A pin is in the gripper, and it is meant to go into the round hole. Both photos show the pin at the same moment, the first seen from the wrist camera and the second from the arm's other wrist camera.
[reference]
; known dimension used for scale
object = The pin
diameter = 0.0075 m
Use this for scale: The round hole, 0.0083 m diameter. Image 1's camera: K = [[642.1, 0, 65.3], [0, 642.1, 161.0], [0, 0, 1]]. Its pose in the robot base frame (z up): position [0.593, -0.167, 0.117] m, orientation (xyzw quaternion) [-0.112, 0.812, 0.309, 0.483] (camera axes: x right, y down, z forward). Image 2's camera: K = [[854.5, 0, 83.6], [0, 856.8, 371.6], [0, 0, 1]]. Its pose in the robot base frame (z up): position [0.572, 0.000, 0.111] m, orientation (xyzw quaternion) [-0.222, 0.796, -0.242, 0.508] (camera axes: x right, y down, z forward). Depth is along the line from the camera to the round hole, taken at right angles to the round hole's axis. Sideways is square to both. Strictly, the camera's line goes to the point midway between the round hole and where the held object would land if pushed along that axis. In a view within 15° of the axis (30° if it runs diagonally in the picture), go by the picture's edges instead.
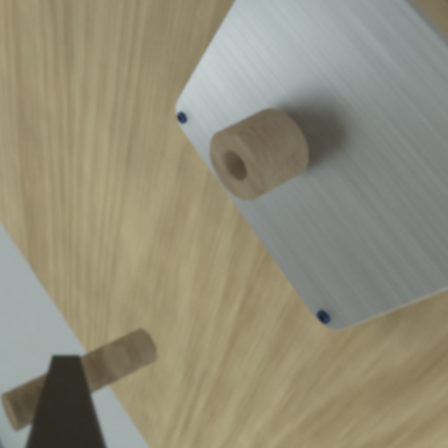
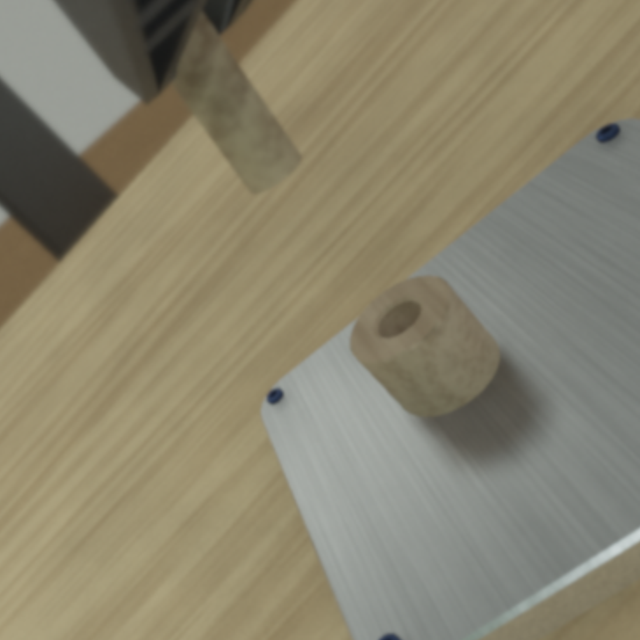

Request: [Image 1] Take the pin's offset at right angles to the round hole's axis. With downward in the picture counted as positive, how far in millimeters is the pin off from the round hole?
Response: +25.5 mm

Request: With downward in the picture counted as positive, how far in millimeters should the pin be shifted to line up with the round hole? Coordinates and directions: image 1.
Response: -25.5 mm

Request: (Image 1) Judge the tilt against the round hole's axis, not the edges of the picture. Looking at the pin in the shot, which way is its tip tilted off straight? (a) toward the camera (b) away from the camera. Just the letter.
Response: b

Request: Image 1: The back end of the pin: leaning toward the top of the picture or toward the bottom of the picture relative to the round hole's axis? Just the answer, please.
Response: Up

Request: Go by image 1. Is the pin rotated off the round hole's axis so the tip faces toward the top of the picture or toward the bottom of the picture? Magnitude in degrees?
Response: 5° down

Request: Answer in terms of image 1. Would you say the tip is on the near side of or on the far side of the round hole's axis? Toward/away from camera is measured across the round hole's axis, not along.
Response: Near side

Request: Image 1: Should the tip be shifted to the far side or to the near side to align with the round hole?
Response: Far side
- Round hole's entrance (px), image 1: (233, 166)
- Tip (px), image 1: (147, 344)
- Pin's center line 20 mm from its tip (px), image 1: (65, 384)
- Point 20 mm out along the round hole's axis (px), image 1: (170, 199)
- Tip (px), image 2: (275, 174)
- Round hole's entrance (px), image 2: (397, 317)
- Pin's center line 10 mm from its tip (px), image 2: (229, 109)
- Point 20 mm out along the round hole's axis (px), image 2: (327, 238)
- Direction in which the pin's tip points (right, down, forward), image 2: [0.63, 0.70, 0.33]
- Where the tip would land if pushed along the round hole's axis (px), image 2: (466, 390)
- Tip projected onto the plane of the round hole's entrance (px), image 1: (298, 252)

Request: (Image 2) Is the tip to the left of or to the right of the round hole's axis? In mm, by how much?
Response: 0.6 mm right
